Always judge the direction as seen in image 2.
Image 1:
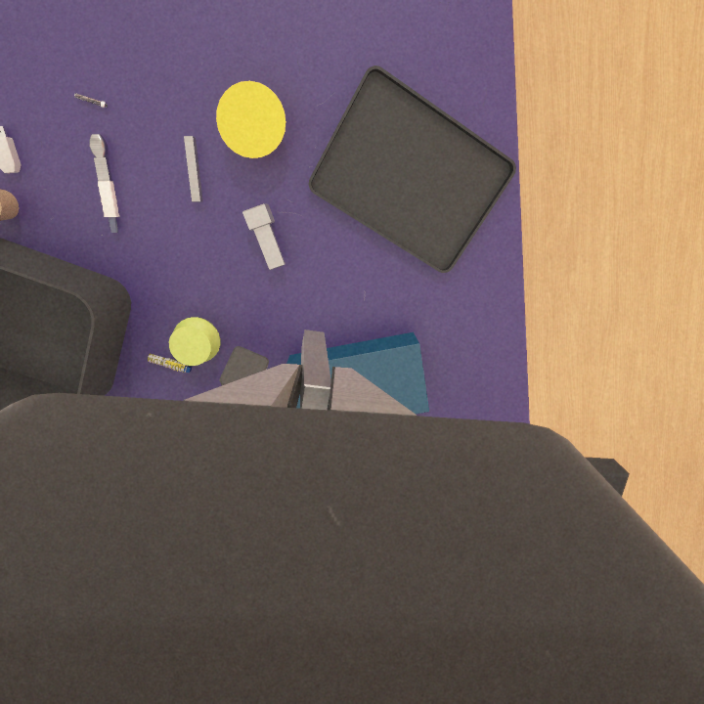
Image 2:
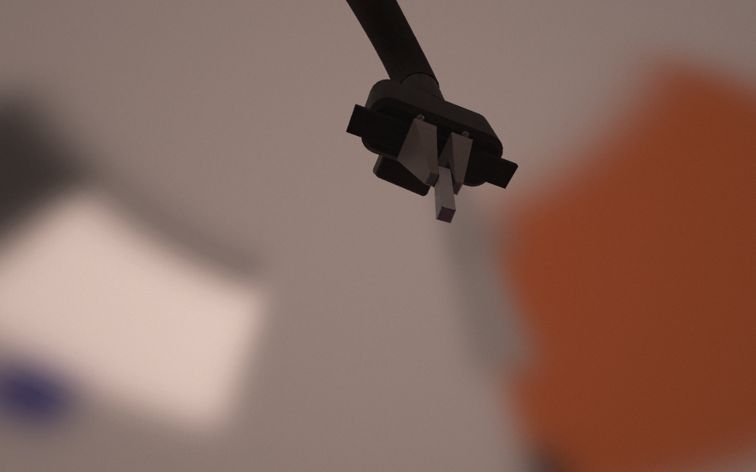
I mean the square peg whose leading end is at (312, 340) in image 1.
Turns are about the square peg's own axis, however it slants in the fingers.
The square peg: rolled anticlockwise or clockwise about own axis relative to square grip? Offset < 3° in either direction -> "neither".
anticlockwise
